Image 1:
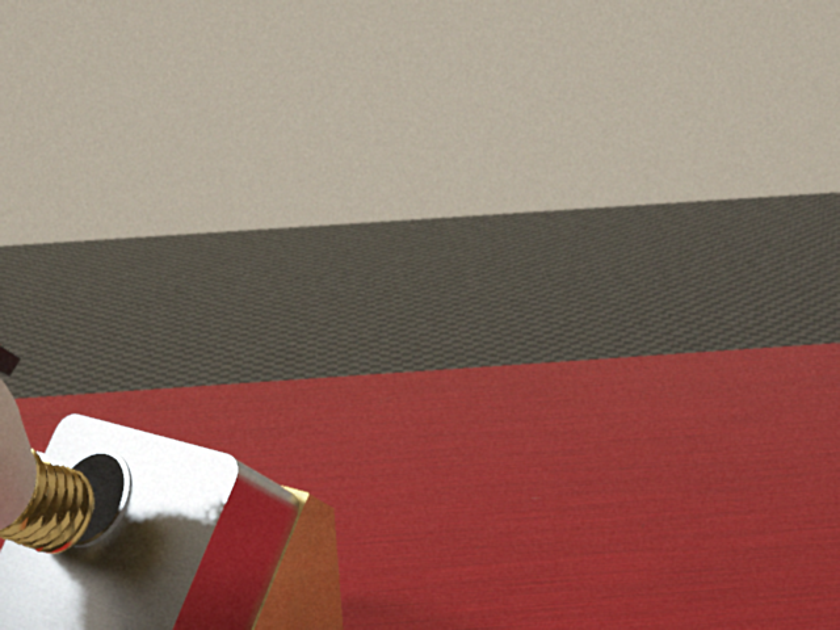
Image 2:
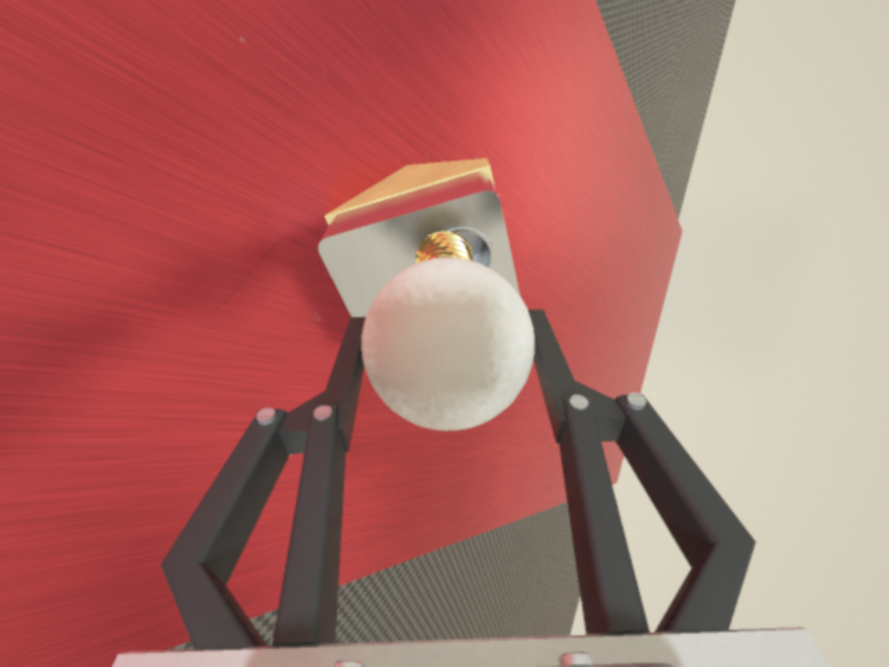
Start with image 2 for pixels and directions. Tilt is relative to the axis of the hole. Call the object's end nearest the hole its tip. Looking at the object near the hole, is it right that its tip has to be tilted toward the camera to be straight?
No

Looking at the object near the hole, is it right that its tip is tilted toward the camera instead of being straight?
Yes

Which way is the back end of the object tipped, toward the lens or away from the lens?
Away from the lens

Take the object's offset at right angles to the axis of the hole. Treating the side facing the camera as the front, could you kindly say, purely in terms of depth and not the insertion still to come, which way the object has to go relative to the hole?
Toward the back

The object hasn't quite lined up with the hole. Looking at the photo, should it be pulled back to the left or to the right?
It should be pulled back to the right.

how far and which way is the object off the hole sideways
7.7 mm left
